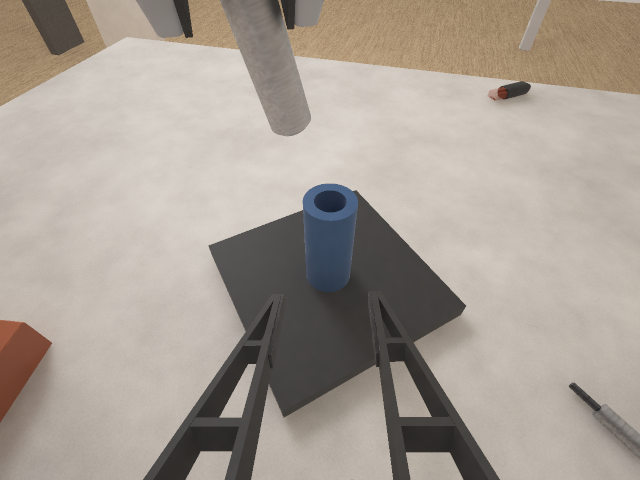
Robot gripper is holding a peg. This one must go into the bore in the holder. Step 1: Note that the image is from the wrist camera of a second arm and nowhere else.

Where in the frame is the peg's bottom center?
(292, 126)

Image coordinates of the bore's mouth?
(330, 201)

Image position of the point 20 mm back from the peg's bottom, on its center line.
(274, 74)

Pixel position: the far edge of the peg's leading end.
(292, 117)

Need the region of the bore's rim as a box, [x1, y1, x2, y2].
[314, 190, 346, 212]

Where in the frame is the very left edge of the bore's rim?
(313, 201)

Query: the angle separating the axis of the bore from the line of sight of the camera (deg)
48

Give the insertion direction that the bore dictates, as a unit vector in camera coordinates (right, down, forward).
[0.00, 0.66, 0.75]

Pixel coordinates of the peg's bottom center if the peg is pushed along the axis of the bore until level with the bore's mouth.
(298, 210)

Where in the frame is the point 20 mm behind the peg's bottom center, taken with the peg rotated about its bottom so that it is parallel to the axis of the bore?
(288, 70)

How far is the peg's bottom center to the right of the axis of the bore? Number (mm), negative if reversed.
-15.1

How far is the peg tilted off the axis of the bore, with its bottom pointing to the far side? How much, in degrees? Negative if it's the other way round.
+4

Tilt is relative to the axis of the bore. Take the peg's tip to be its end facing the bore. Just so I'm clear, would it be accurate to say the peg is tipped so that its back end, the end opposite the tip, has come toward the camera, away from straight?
Yes

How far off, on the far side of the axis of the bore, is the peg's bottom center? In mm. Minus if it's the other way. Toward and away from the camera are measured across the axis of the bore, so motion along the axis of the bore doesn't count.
-5.9

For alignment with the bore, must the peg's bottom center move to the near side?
no
